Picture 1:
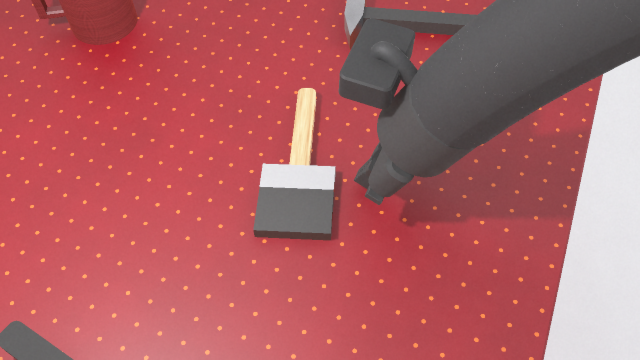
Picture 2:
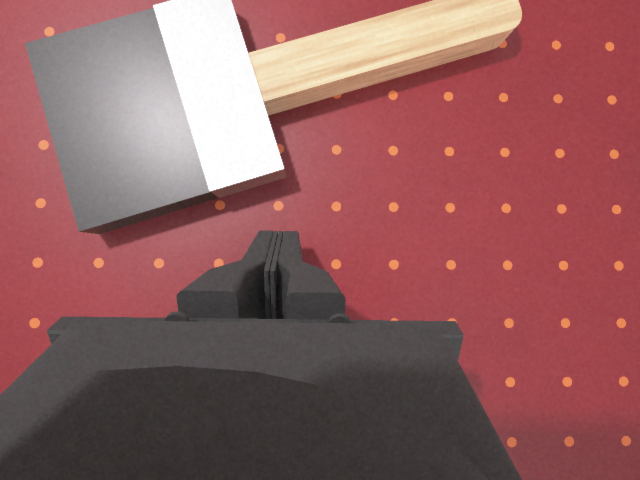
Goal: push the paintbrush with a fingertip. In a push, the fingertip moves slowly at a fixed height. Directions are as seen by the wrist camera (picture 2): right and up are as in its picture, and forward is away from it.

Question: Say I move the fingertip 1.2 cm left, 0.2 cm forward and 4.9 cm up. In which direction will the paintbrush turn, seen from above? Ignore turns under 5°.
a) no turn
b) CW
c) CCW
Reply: a

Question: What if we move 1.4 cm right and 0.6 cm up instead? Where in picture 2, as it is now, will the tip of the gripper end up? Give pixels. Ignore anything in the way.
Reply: [320, 241]

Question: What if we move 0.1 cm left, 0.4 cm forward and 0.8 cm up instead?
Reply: [277, 236]

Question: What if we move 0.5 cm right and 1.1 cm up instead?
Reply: [291, 228]
